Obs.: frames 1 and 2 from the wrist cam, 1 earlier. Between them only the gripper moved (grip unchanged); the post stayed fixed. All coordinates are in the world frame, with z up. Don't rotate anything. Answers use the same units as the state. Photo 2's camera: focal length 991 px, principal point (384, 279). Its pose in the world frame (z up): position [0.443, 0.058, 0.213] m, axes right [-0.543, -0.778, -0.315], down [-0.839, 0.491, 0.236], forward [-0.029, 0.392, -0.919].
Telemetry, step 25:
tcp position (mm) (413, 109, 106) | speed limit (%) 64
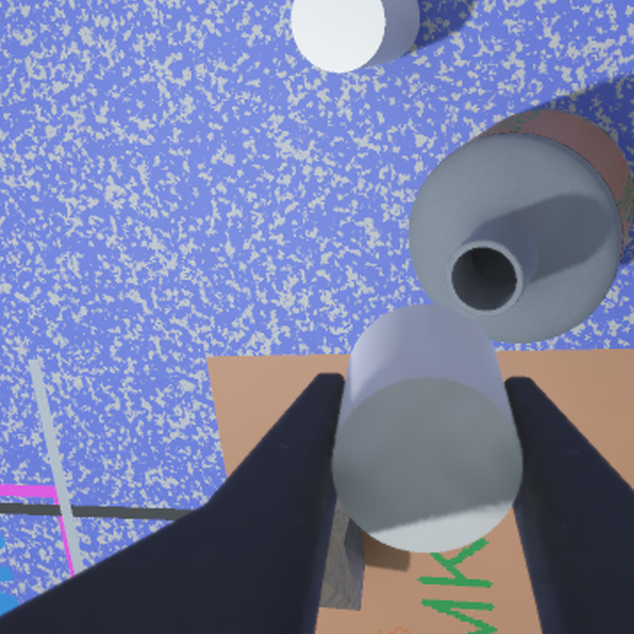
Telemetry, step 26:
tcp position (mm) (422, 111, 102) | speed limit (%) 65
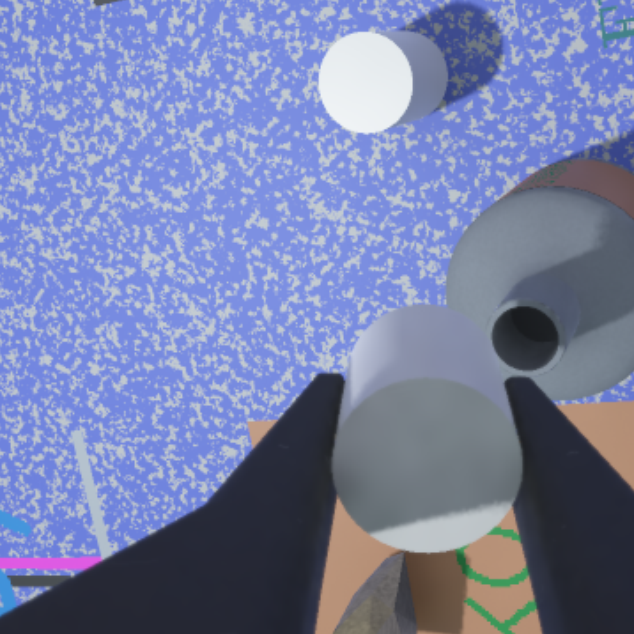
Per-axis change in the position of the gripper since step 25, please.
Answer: (9, 2, -4)
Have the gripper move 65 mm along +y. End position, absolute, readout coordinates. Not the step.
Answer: (422, 176, 102)
